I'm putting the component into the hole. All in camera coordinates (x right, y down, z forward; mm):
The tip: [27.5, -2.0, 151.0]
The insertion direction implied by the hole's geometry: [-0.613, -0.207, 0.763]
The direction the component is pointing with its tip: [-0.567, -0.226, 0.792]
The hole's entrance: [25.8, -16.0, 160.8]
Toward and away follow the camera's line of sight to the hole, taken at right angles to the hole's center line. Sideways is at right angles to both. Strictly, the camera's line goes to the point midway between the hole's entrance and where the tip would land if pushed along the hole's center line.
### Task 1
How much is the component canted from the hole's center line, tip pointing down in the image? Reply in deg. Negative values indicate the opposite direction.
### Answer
-1
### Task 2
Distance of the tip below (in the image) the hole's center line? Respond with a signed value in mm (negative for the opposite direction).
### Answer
+12.3
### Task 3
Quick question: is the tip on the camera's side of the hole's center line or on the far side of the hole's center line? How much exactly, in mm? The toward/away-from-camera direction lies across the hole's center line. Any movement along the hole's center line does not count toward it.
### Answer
3.5 mm to the camera's side
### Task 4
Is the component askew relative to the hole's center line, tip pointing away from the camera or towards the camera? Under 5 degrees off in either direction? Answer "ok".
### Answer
ok
